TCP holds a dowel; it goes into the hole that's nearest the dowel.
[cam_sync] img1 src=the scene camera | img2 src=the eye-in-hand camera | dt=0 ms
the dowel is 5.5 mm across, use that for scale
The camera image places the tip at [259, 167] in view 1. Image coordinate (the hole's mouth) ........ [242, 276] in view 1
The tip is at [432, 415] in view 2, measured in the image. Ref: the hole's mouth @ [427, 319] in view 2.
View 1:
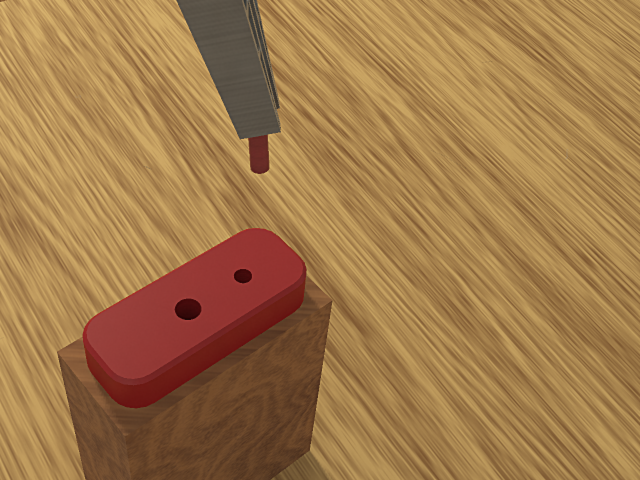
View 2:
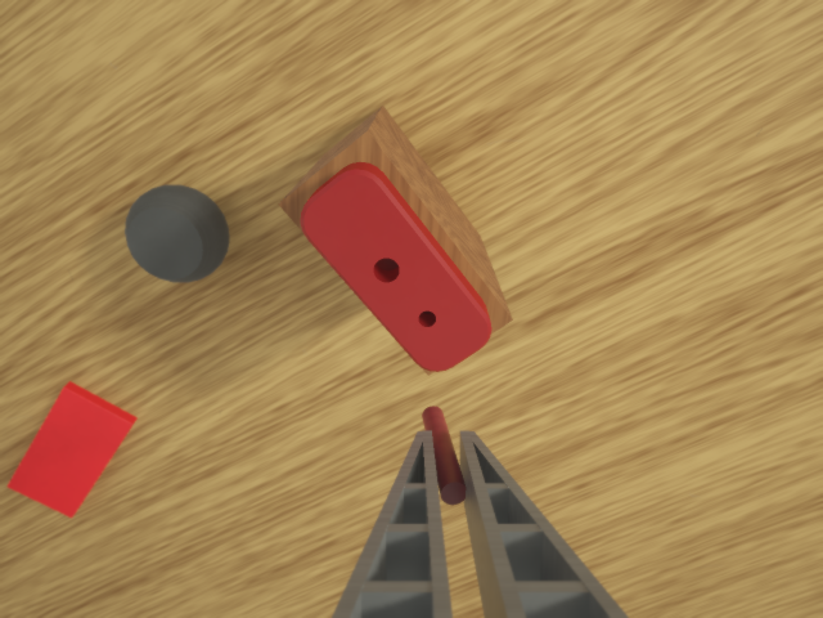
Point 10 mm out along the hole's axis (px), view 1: [243, 256]
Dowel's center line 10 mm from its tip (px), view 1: [258, 139]
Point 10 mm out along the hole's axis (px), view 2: [428, 332]
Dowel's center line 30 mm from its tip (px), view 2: [453, 490]
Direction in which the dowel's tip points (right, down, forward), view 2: [-0.10, -0.32, 0.94]
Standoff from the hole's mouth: 50 mm
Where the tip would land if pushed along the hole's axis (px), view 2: [427, 329]
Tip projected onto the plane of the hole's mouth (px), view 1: [254, 275]
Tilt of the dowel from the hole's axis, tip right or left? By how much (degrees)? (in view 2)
Left, 6°
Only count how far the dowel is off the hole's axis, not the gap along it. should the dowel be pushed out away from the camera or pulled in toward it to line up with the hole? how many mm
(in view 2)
pulled in toward the camera, 4 mm
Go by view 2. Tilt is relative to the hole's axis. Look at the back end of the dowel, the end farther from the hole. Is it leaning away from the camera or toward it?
Toward it
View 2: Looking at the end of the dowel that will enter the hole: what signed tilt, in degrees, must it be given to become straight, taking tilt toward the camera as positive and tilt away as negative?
4°
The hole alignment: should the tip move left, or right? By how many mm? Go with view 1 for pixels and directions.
Left, 4 mm
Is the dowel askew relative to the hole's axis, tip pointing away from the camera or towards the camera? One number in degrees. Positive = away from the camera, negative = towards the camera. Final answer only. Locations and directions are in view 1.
-6
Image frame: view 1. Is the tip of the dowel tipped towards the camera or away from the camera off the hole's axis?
Towards
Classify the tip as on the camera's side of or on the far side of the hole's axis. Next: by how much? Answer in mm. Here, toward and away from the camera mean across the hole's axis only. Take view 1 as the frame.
0 mm
